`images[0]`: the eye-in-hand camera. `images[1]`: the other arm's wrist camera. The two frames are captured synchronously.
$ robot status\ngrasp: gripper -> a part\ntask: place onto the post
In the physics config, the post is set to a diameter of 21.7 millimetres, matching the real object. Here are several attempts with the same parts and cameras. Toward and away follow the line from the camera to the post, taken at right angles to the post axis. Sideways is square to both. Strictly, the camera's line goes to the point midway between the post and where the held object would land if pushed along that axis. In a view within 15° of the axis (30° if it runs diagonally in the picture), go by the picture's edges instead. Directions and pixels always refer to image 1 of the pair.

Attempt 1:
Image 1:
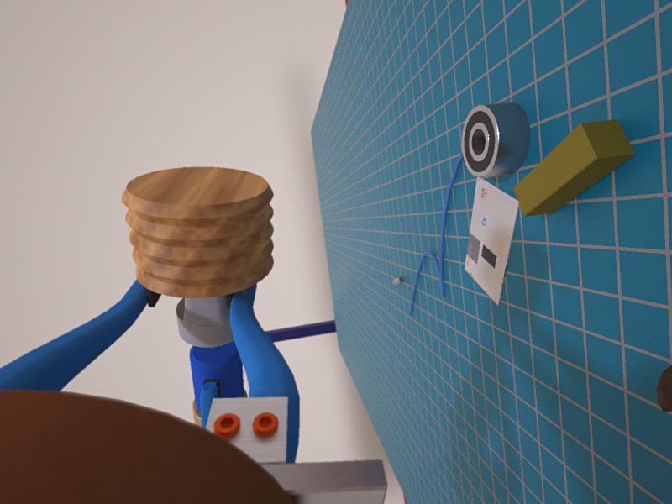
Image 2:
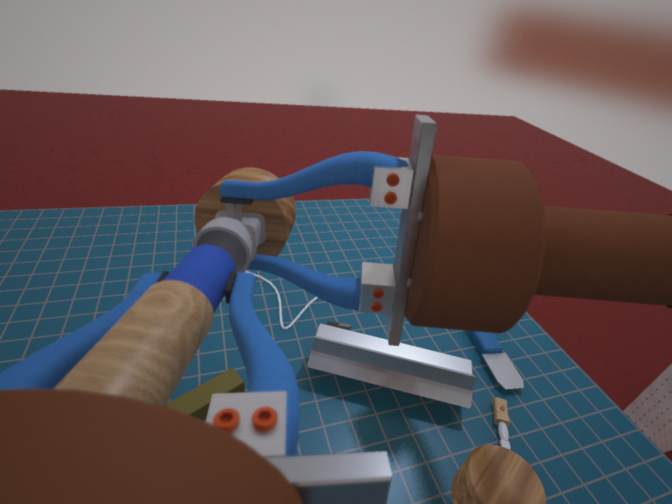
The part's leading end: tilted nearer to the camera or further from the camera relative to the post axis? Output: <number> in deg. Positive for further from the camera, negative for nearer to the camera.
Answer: 0.0
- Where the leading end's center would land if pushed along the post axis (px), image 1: (215, 347)

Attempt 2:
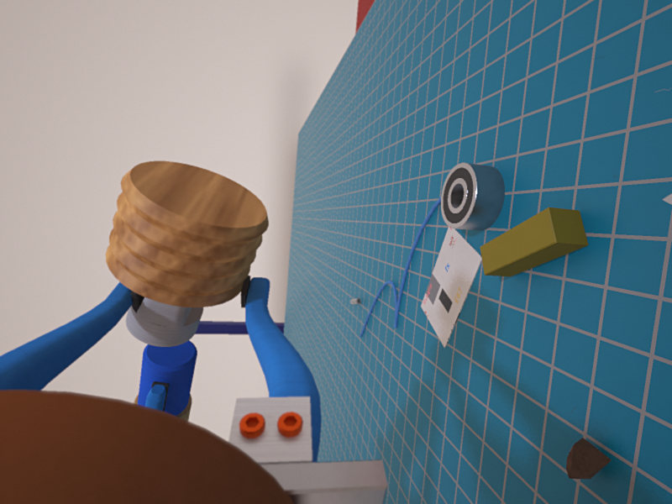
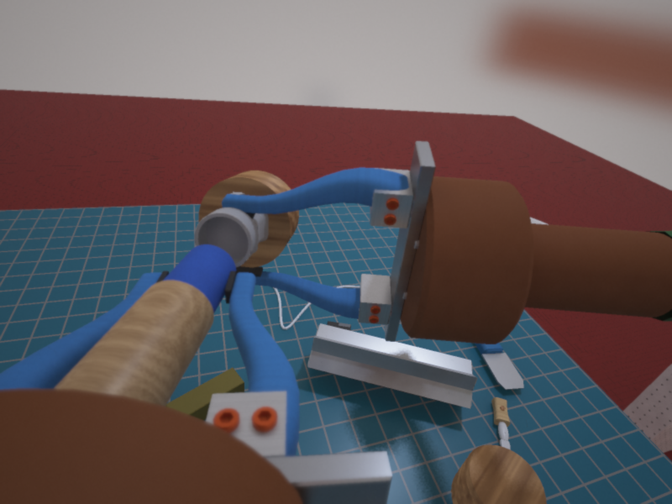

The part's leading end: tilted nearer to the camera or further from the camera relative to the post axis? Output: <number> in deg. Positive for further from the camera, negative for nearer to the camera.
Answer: 2.8
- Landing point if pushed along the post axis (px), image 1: (159, 349)

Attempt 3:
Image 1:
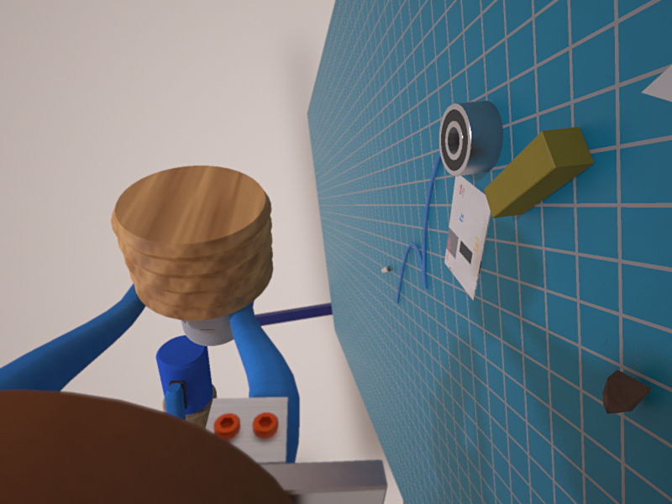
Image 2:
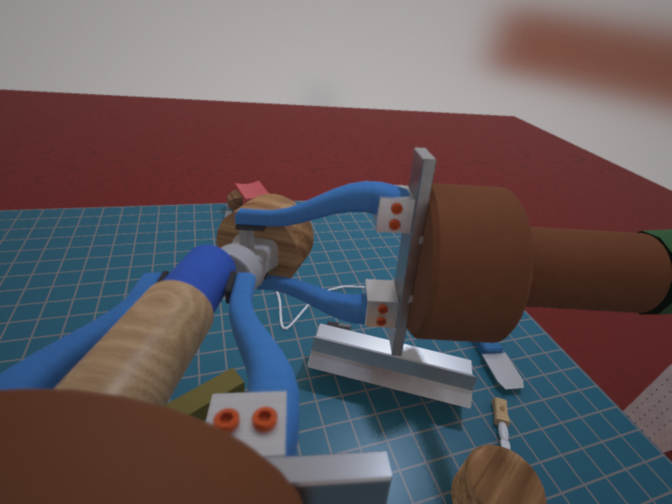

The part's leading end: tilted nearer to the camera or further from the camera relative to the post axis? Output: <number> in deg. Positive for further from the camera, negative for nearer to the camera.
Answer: 10.7
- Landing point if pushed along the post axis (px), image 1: (219, 349)

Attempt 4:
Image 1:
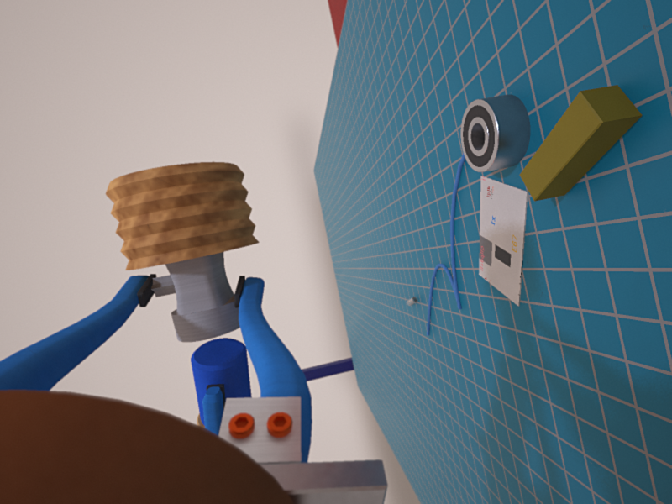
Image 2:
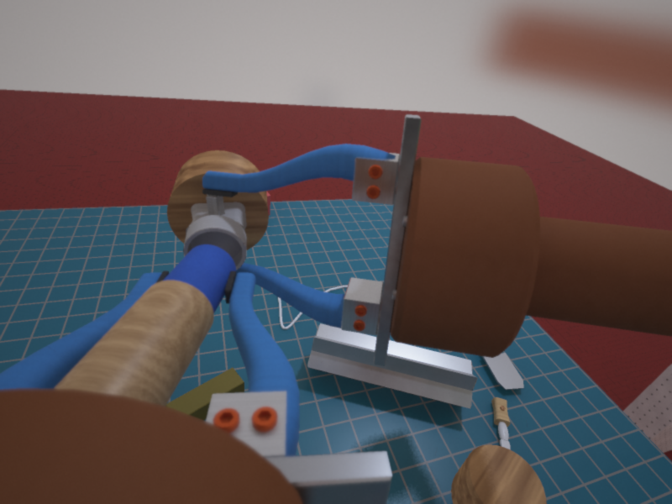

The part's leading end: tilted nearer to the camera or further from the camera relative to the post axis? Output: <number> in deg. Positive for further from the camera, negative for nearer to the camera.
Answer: -17.1
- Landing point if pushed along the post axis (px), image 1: (216, 348)
